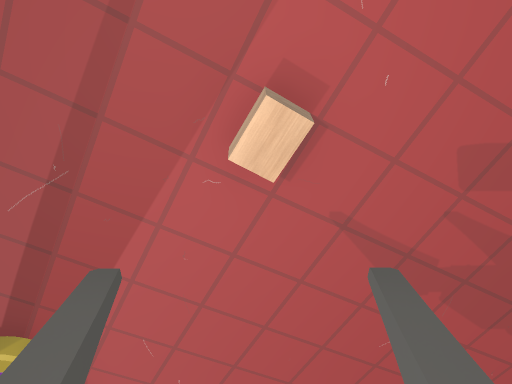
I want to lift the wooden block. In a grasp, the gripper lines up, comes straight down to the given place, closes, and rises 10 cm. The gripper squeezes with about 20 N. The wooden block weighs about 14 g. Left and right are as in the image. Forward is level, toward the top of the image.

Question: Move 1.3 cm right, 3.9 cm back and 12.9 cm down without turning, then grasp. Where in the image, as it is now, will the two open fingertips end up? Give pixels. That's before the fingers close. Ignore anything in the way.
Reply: (214, 177) and (320, 177)

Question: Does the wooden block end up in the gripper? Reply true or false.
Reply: false
